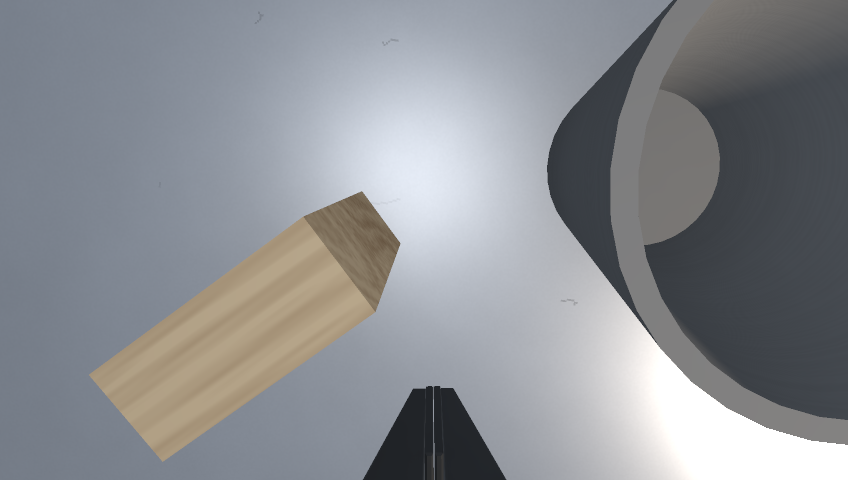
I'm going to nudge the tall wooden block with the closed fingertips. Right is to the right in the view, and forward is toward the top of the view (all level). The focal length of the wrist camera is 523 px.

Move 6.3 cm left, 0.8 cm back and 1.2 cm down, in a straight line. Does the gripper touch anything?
No.

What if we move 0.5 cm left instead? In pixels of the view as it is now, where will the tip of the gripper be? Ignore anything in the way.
(412, 415)

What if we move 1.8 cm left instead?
(364, 415)

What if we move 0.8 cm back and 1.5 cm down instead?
(433, 416)

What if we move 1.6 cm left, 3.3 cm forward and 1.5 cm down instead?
(378, 279)

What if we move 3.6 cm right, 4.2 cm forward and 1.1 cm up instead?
(589, 270)

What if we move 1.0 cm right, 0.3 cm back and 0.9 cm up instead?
(476, 446)
